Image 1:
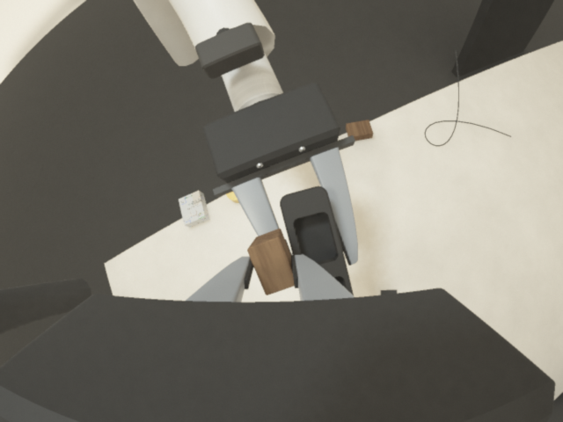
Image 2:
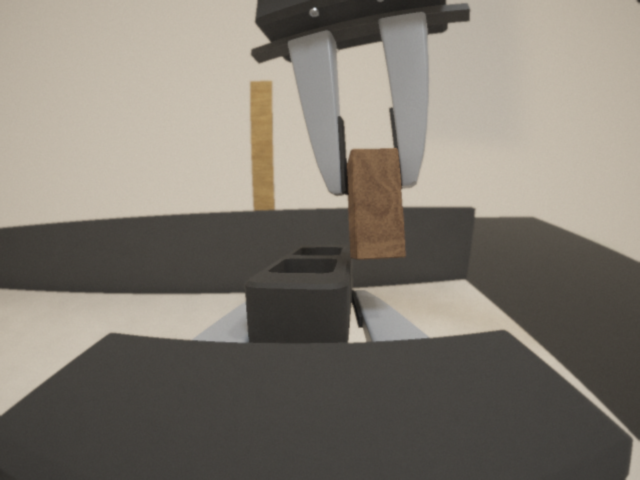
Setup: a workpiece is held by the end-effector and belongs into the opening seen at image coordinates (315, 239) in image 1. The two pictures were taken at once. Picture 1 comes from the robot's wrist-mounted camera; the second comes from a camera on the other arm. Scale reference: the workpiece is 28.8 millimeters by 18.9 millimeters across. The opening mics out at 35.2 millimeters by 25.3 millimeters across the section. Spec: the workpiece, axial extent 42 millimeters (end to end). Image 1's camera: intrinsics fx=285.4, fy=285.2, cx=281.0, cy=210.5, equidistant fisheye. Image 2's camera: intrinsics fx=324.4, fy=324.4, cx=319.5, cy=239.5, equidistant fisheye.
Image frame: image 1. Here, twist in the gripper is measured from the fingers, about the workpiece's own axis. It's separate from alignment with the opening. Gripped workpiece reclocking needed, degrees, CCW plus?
-19°
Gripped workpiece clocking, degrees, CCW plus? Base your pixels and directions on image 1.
+19°
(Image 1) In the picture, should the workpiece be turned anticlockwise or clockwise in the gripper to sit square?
clockwise
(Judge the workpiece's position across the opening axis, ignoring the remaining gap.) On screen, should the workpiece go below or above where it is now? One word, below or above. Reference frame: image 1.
above
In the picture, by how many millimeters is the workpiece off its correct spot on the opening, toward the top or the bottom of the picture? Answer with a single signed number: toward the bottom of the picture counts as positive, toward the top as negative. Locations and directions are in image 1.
+8.3 mm
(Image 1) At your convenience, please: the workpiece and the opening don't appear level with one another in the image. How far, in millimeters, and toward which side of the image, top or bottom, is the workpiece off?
Toward the bottom, 8.3 mm
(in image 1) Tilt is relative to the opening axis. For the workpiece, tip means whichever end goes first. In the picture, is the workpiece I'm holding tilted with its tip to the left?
Yes
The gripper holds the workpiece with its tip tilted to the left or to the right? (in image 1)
The tip is tilted to the left.
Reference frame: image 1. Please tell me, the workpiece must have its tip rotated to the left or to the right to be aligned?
To the right.
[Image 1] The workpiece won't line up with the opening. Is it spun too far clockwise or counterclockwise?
It's spun 6° too far counterclockwise.
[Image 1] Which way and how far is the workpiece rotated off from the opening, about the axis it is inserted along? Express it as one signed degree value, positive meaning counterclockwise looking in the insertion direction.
+6°
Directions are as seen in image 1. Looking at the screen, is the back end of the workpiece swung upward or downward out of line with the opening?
downward
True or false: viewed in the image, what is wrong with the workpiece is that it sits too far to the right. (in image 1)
False
